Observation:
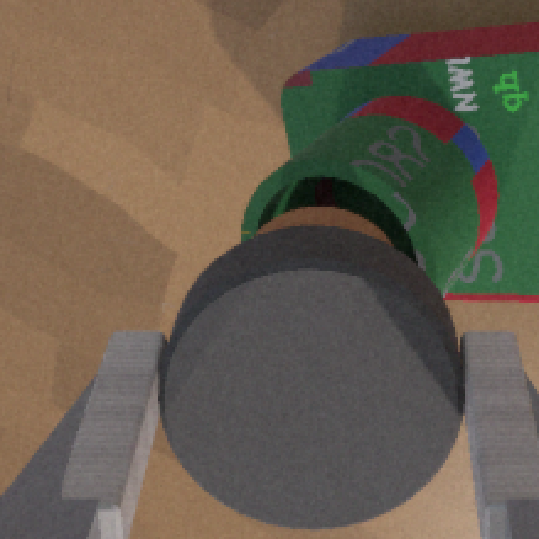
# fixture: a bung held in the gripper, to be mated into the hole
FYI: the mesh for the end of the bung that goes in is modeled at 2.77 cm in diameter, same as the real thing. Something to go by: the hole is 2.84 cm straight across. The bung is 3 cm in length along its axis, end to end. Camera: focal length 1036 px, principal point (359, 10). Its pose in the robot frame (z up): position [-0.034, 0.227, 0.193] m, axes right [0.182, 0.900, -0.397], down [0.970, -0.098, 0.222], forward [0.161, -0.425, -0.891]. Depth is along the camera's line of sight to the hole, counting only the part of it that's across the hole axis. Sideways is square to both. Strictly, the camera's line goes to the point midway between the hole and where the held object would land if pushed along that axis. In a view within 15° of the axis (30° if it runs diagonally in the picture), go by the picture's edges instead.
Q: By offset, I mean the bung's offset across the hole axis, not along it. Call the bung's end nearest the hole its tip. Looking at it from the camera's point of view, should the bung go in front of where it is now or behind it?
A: front

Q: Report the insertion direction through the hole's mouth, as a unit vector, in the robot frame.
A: [0.00, 0.00, -1.00]

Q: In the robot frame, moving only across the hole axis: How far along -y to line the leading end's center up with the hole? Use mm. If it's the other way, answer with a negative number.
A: -0.3

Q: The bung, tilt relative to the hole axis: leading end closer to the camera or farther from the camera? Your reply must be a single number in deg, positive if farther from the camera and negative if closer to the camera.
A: 15

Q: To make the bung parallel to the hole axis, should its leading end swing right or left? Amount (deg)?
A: 18 degrees right

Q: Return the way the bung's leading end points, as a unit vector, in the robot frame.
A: [-0.07, -0.39, -0.92]
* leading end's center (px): (320, 284)
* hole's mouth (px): (334, 261)
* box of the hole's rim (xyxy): [256, 176, 418, 343]
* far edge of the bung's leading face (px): (271, 345)
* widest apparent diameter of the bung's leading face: 169 px
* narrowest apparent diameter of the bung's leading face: 153 px
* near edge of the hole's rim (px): (387, 205)
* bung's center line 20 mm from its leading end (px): (314, 357)
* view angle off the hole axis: 36 degrees
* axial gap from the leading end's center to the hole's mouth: 5.3 mm
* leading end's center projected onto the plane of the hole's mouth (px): (334, 269)
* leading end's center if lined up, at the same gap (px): (320, 276)
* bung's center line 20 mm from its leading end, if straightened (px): (257, 351)
